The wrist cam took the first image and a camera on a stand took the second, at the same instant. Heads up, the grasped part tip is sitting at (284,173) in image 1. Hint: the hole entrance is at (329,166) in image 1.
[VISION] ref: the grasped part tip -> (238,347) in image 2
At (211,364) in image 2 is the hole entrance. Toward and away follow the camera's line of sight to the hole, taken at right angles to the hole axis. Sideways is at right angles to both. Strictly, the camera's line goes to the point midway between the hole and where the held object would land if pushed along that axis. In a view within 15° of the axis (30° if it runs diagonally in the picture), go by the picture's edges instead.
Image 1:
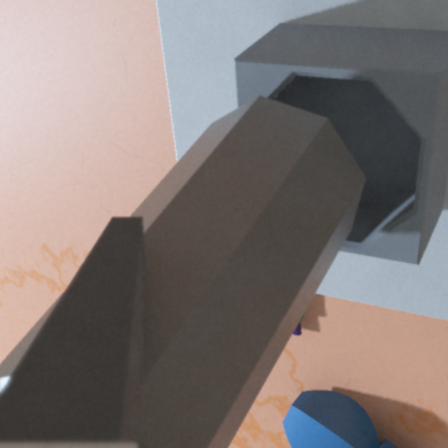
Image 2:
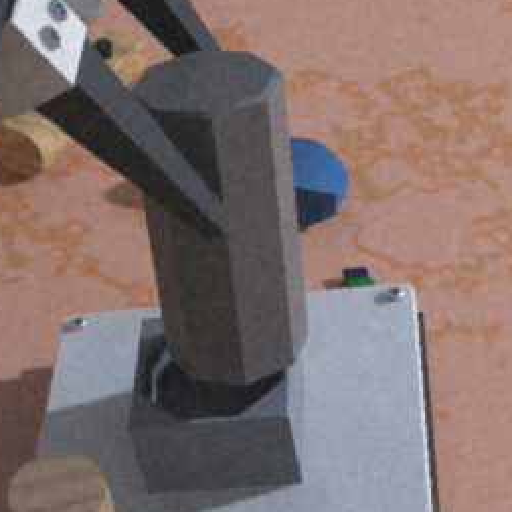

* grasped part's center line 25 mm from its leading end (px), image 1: (227,253)
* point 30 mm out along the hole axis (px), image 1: (271,244)
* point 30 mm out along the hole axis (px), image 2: (189,273)
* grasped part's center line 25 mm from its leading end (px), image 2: (227,259)
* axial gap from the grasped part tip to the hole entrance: 0.005 m
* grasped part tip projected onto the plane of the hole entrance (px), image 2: (241,361)
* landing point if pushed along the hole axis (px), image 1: (293,162)
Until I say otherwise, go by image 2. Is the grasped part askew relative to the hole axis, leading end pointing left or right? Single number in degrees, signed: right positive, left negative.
-4.4
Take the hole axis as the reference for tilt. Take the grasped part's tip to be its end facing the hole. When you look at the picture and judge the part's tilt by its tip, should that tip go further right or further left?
The tip should go further right.
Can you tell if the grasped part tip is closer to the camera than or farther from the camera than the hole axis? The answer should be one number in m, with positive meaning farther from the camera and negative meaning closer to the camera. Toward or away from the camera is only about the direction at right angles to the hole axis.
-0.001
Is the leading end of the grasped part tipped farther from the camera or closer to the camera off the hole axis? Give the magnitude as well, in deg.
7.9° closer
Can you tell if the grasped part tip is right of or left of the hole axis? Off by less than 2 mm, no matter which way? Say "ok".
right
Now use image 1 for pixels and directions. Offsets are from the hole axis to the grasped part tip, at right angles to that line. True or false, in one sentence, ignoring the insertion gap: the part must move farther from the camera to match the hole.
False, it must not move farther from the camera.
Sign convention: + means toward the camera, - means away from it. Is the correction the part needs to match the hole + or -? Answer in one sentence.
The correction is +.
